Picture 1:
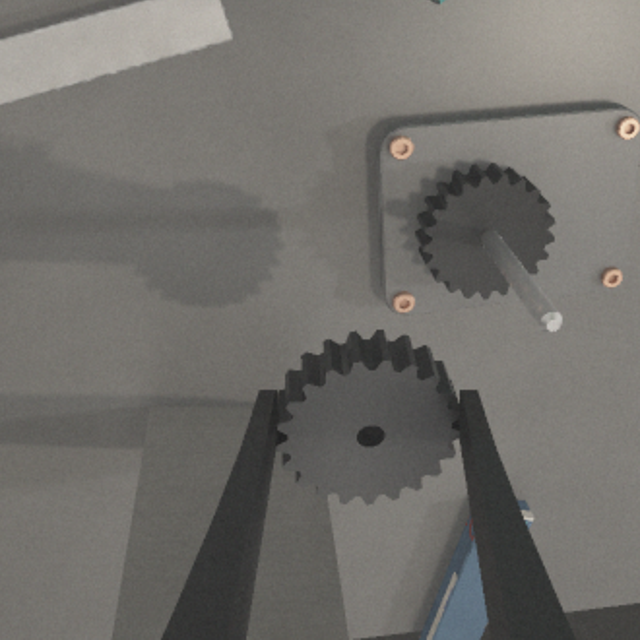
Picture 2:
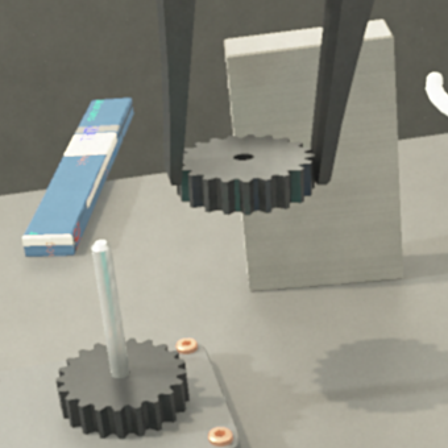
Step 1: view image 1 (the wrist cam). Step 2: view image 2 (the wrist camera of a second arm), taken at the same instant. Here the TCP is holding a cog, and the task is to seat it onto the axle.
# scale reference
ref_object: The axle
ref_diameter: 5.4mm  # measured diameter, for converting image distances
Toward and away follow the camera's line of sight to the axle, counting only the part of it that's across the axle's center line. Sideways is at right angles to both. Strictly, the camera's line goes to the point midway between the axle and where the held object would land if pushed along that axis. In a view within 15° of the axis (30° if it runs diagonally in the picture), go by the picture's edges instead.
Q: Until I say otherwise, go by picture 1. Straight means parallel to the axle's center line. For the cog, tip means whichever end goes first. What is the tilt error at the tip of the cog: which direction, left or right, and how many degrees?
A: Right, 4°
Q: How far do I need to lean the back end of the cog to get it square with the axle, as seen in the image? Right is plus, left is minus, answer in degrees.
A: 4°
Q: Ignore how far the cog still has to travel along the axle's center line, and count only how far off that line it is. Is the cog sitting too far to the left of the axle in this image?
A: Yes
